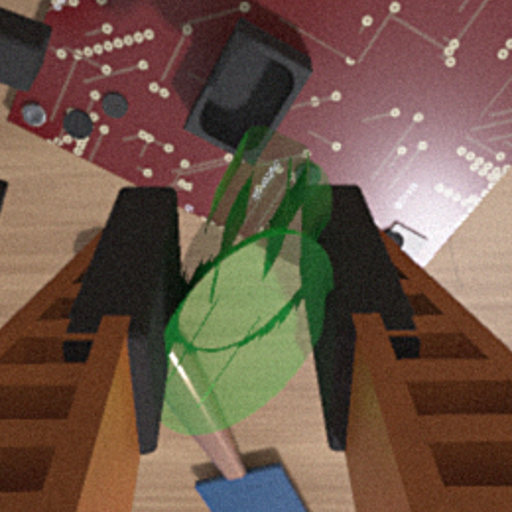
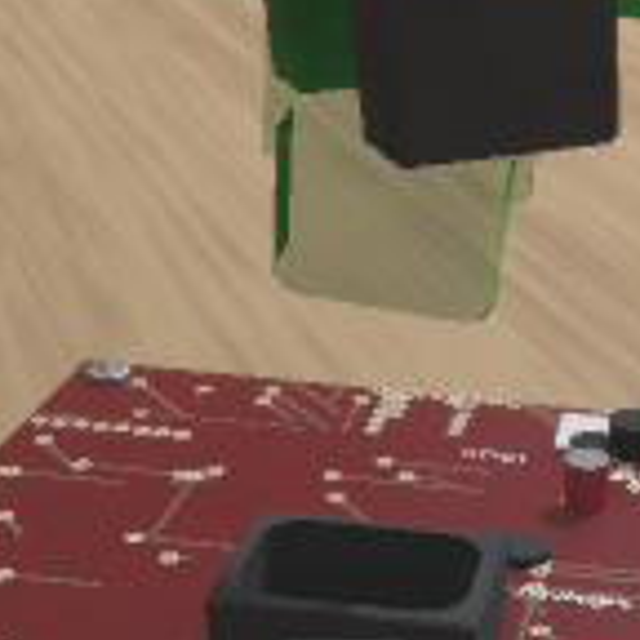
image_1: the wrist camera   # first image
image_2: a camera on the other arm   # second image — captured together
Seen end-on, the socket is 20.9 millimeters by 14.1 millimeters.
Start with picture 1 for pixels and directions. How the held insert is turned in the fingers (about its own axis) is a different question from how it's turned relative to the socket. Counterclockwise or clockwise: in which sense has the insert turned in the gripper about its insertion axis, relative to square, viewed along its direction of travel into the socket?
Clockwise
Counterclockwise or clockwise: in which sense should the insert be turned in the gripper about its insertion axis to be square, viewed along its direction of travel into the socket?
Counterclockwise
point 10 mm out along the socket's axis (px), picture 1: [243, 119]
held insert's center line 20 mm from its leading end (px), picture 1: [249, 244]
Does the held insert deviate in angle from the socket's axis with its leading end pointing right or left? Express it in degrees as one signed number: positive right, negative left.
2
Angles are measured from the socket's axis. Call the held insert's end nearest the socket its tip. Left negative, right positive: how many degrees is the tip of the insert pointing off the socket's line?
2°
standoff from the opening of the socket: 0.0243 m
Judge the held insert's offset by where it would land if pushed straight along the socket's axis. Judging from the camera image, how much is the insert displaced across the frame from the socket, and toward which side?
4.3 mm toward the right
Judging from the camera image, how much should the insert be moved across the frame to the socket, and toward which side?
4.3 mm toward the left
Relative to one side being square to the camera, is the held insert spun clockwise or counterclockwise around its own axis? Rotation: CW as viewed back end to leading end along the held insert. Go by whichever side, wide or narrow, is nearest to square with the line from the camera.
clockwise
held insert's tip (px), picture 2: [388, 284]
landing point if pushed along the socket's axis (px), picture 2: [396, 537]
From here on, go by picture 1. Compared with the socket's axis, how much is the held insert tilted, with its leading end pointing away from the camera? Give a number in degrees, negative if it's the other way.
-6
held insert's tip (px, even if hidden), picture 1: [260, 174]
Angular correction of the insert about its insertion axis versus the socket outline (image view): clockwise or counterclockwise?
clockwise
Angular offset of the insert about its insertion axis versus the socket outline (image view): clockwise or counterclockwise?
counterclockwise
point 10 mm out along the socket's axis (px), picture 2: [357, 464]
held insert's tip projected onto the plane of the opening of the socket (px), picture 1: [264, 122]
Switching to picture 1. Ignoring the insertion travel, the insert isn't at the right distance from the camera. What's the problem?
It's too far from the camera.
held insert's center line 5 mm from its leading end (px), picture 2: [393, 226]
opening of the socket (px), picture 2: [362, 563]
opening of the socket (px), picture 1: [245, 101]
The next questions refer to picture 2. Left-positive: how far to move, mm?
3.2 mm
